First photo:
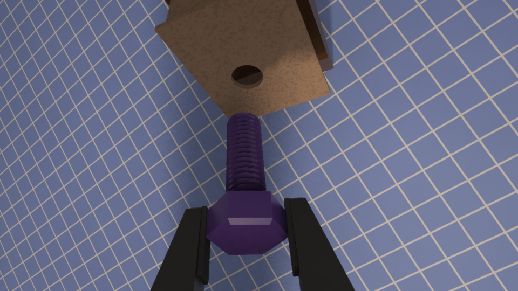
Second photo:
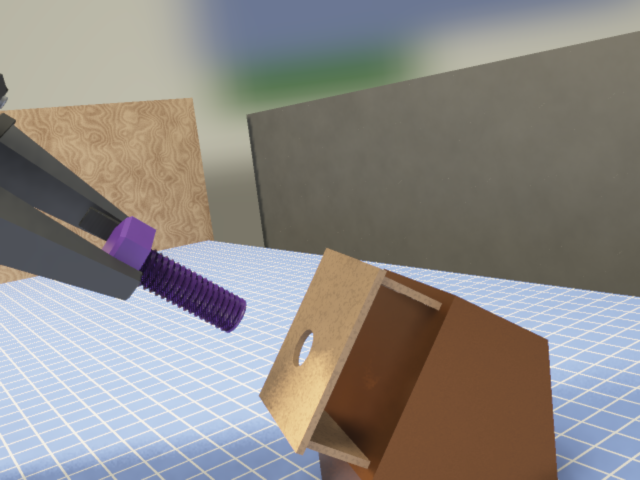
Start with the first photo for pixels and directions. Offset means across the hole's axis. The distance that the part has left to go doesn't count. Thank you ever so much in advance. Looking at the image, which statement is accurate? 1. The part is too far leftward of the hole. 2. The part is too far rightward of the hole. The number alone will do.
1
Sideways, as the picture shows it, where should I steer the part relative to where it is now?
Further right
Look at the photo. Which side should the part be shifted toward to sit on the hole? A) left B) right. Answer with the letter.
B
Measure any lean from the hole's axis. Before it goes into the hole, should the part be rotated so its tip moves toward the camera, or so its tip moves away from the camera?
It should be rotated so its tip moves toward the camera.
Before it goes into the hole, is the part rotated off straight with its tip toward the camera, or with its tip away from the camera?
It's rotated with its tip away from the camera.
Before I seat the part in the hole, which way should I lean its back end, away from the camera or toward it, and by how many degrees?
Away from the camera, by 8 degrees.
